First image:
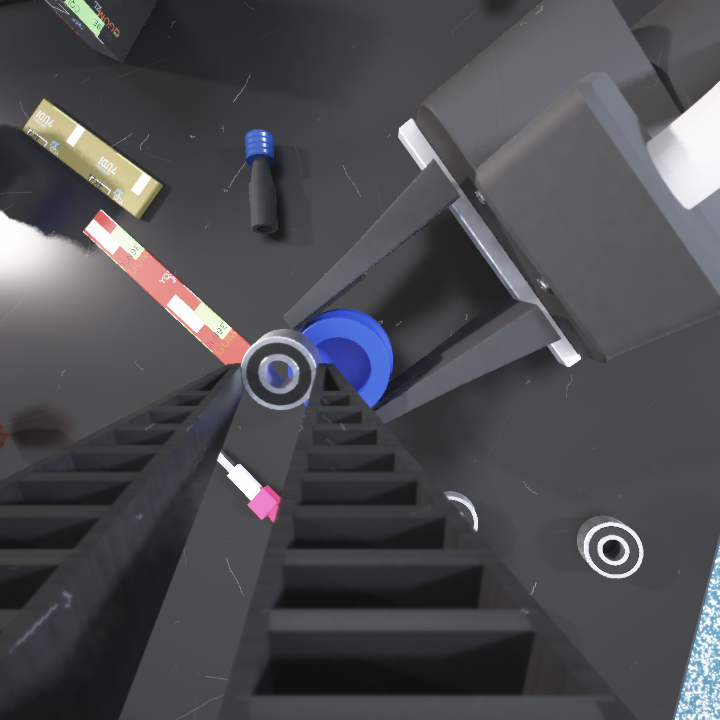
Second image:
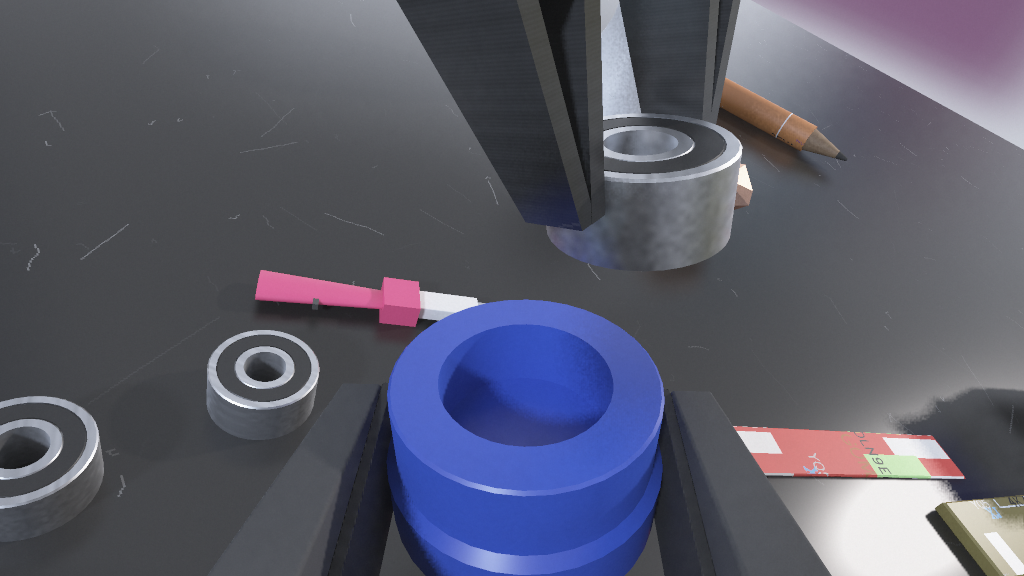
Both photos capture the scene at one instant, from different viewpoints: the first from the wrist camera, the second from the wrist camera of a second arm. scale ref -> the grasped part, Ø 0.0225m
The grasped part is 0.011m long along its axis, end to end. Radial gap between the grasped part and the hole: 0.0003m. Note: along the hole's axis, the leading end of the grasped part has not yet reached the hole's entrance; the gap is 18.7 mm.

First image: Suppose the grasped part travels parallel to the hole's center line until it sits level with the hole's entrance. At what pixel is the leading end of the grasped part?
(296, 353)
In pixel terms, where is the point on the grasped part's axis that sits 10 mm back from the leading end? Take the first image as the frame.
(279, 373)
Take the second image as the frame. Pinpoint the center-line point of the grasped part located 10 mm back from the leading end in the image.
(640, 148)
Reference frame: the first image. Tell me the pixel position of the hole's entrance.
(338, 369)
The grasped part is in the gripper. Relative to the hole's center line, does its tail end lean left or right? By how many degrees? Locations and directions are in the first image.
0°
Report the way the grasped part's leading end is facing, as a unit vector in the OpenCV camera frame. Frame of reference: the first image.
[0.04, -0.27, 0.96]
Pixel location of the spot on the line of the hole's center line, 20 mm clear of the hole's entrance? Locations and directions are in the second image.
(527, 248)
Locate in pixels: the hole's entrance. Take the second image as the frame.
(525, 378)
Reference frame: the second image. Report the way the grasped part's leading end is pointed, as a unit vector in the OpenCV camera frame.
[0.06, 0.84, 0.53]
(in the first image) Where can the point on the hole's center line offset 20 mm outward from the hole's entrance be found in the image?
(333, 383)
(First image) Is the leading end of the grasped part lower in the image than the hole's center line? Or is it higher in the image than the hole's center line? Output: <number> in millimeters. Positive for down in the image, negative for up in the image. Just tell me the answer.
-5.6
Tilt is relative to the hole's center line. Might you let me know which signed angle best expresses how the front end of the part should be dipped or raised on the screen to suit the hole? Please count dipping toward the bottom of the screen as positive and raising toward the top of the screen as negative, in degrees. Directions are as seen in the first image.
+4°
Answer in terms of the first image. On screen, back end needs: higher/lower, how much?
Higher, 4°
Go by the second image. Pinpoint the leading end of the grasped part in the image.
(636, 225)
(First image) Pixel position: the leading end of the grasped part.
(285, 364)
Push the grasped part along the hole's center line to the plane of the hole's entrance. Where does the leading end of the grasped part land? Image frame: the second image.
(621, 340)
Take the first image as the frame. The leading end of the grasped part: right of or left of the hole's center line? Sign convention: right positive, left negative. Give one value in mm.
-14.9
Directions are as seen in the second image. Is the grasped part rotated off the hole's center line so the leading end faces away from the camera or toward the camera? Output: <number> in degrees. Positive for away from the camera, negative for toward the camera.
-2
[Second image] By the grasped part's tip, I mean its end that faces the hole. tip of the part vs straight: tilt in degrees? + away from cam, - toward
-2°
